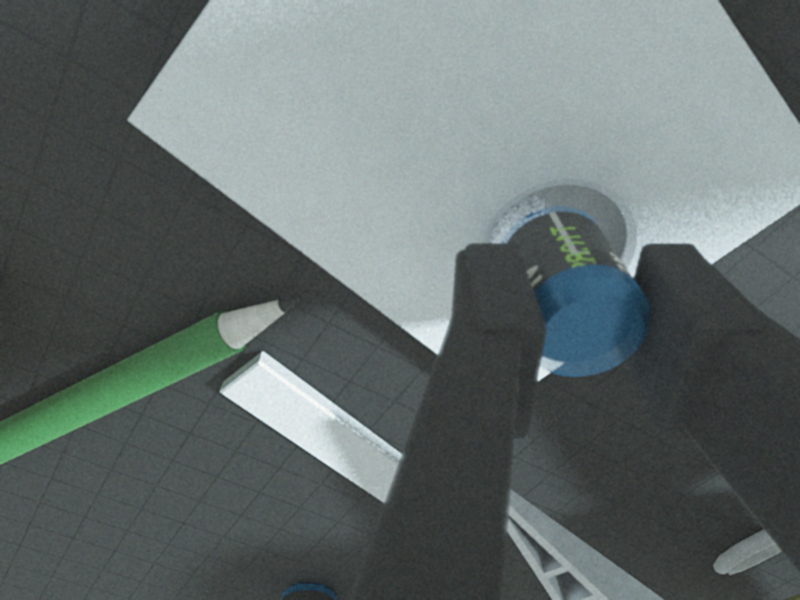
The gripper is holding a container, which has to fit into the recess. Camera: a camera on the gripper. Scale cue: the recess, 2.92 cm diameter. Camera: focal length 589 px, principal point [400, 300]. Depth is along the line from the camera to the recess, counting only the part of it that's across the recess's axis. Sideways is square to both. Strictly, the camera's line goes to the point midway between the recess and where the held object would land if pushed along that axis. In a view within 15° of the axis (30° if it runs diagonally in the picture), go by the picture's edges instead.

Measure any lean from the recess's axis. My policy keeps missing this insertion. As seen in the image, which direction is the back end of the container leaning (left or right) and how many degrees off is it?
Right, 2 degrees
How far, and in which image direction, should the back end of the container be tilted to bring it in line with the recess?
2° to the left
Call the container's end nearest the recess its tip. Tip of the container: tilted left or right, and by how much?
Left by 2°
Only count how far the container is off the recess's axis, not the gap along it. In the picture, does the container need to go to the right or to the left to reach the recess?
It needs to go to the right.
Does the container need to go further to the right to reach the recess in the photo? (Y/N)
Y
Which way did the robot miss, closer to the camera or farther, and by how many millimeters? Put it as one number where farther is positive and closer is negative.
-3.1 mm
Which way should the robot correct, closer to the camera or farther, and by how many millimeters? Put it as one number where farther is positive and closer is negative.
+3.1 mm
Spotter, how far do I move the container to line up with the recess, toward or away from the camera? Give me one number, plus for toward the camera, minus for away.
-3.1 mm
